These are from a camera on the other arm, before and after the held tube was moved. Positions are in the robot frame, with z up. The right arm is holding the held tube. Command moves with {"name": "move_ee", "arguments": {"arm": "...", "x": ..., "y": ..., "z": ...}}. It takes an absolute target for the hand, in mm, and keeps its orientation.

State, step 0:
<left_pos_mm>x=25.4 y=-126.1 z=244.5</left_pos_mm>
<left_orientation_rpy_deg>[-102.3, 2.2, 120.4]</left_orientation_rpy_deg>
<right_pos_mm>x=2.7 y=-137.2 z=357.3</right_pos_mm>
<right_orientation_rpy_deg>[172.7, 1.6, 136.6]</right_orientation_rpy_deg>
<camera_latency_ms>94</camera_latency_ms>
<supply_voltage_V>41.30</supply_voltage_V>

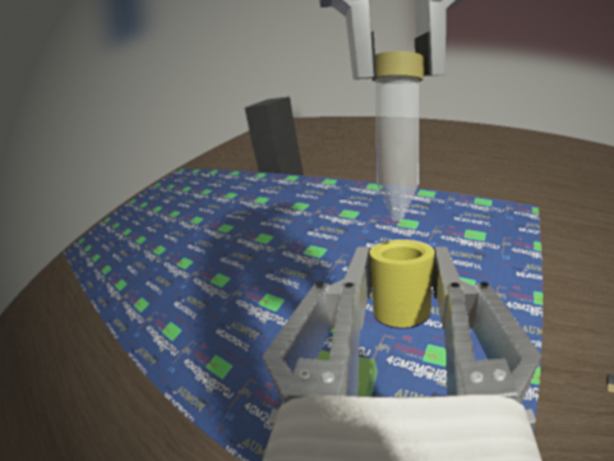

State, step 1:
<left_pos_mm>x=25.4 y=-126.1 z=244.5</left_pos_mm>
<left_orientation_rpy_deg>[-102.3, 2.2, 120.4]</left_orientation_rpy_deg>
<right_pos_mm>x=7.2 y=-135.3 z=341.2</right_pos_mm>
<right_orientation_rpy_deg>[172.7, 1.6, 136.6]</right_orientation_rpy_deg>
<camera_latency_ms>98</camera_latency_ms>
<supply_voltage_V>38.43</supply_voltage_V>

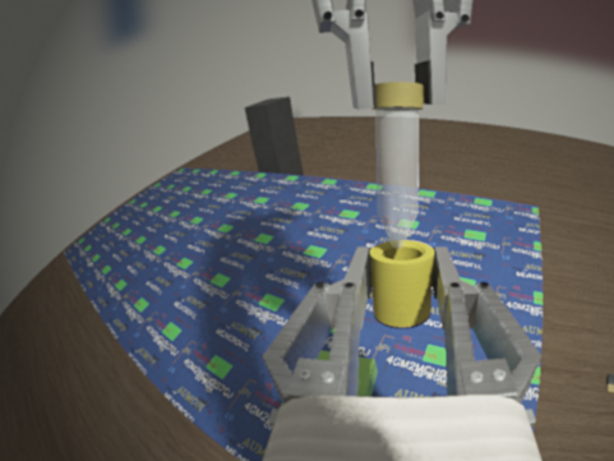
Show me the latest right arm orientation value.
[172.7, 1.6, 136.6]

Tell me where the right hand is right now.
x=7.2 y=-135.3 z=341.2
